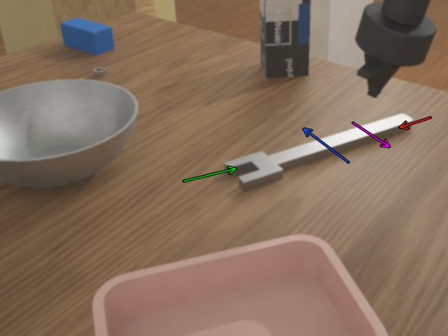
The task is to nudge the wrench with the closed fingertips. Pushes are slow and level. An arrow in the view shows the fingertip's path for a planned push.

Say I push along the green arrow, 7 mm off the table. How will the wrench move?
It slides along with almost no turn.
